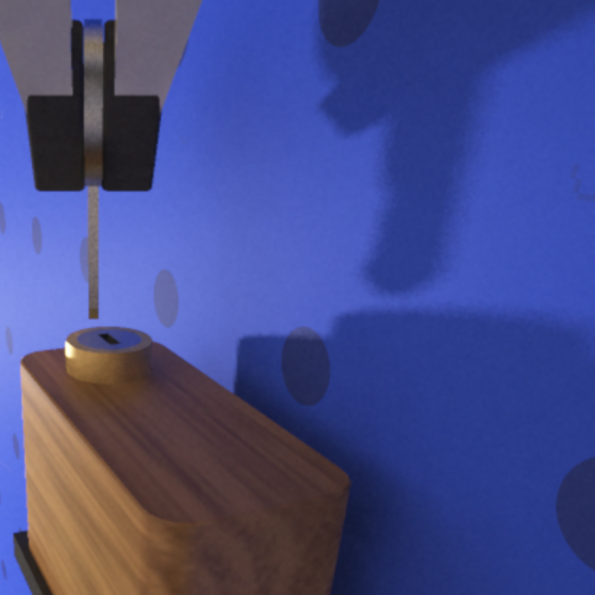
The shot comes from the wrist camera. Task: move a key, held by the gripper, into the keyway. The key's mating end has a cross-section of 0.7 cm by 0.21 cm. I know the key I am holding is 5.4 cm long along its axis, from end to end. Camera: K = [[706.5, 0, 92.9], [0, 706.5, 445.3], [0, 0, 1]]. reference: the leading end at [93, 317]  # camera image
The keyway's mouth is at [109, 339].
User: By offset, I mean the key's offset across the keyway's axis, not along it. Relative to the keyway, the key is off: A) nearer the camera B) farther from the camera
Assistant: B
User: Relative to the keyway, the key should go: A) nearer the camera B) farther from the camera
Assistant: A
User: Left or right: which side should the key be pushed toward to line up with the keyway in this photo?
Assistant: right
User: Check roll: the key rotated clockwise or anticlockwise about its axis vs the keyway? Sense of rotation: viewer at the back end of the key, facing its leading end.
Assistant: Clockwise
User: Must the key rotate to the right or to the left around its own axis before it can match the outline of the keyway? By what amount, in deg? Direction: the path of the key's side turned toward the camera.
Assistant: Right, 20.4 deg
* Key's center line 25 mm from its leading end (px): [93, 192]
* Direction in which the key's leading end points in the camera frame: [0.00, 0.89, 0.45]
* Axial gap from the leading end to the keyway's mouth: 1.9 mm
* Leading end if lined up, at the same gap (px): [109, 329]
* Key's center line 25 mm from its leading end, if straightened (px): [93, 192]
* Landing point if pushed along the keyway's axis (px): [93, 326]
